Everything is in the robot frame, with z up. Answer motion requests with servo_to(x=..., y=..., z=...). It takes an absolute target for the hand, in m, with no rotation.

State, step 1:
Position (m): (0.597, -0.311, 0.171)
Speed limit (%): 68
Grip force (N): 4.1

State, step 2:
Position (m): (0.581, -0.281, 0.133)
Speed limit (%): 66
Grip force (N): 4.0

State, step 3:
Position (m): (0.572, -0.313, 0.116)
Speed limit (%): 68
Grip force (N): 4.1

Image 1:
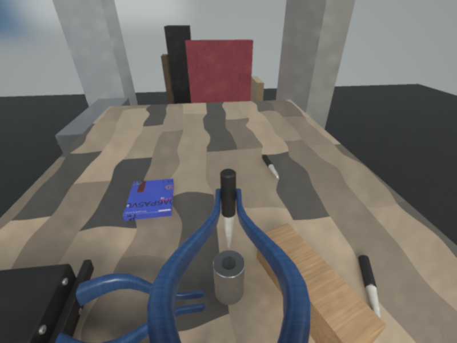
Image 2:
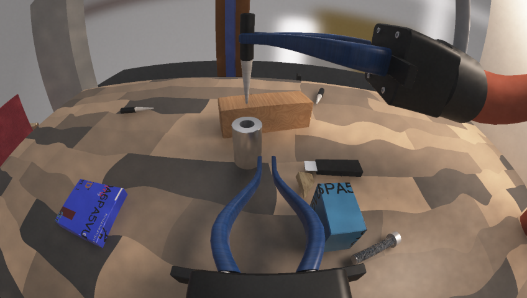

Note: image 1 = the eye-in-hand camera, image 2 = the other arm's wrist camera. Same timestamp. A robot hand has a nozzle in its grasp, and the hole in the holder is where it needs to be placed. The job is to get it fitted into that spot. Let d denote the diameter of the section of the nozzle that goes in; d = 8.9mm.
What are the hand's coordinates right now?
(0.572, -0.313, 0.116)

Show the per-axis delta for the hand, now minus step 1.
(-0.025, -0.002, -0.055)
